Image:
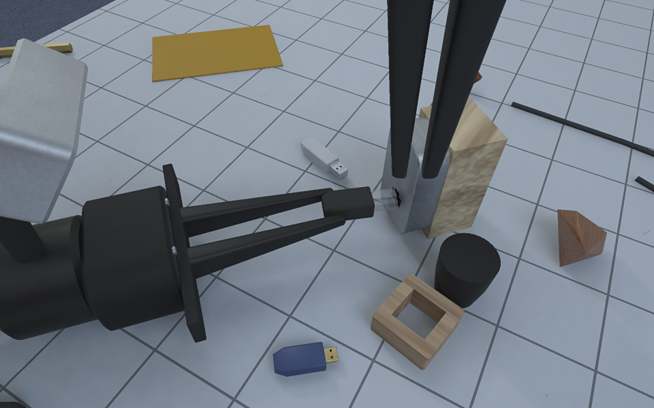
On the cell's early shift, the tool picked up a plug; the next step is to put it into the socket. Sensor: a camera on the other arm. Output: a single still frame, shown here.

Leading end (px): (395, 198)
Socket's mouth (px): (396, 197)
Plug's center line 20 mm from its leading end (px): (363, 202)
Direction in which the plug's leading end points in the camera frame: [0.99, -0.12, 0.10]
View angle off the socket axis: 68°
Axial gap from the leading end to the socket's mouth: 1.2 mm
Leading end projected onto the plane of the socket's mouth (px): (396, 198)
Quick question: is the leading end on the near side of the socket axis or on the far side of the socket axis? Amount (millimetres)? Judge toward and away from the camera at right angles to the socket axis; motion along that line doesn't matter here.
0.8 mm to the near side
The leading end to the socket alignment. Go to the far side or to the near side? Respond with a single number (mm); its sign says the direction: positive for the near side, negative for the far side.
-0.8
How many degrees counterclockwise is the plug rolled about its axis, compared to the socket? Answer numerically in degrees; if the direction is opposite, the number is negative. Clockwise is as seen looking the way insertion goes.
-1
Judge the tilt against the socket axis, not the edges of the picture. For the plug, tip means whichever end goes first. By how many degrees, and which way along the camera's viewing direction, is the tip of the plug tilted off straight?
7° toward the camera
